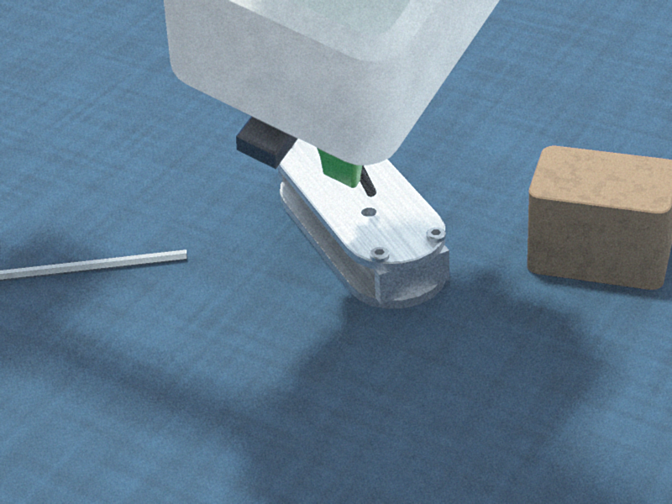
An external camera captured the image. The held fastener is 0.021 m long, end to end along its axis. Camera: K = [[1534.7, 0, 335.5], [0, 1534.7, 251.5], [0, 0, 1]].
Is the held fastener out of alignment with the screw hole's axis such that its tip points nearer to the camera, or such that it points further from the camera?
further
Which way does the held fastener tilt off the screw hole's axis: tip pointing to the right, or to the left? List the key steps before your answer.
Tip at [371, 192]
10 mm back along its center line: [362, 174]
If it were straight, that would be at [370, 162]
The difference has a component of 8.4 px to the left
At about 3.81 px/mm, that's 8.4 / 3.81 = 2.2 mm
Its back end leans asin(2.2 / 10) = 13° that way, so its tip points to the right
So: right
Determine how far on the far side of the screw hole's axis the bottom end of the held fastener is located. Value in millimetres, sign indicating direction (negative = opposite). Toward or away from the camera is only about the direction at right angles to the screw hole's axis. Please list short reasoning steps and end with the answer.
Tip at [371, 192], screw hole at [368, 212]
Gap along the axis ≈ 7.5 mm
Pushed straight in, it lands at [372, 214]
Its miss has a component of 3.0 px nearer to the camera
Scale that way ≈ 2.23 px/mm
Offset = 3.0 / 2.23 = 1.3 mm
So: -1.3
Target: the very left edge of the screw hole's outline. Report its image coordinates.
[360, 212]
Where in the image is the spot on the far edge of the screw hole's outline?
[368, 207]
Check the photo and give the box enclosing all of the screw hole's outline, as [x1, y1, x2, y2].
[360, 207, 376, 216]
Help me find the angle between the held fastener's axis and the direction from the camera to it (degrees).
32
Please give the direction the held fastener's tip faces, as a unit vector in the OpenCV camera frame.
[0.27, 0.43, 0.86]
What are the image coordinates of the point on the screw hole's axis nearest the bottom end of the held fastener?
[367, 189]
